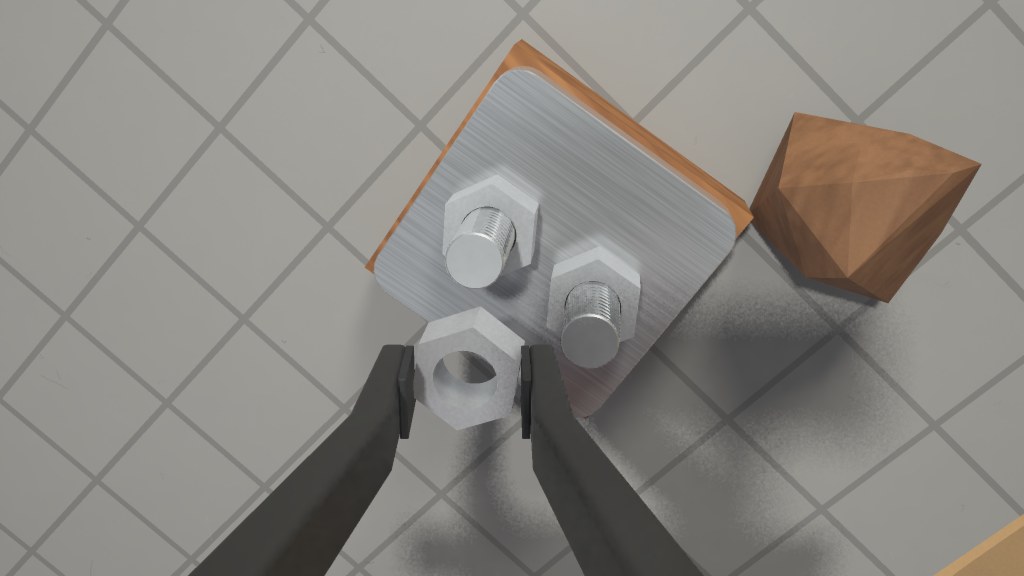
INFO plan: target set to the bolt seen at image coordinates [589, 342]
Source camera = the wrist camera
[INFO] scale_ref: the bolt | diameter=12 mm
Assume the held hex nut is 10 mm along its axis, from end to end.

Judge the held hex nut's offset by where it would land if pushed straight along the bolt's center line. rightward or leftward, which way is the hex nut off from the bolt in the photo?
leftward
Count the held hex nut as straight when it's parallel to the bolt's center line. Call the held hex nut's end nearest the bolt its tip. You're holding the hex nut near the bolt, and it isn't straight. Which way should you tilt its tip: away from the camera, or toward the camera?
away
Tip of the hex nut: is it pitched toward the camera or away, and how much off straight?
Toward, 3°
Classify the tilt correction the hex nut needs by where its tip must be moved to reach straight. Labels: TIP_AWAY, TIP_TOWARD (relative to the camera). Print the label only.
TIP_AWAY
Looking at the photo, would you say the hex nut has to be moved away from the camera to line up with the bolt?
No
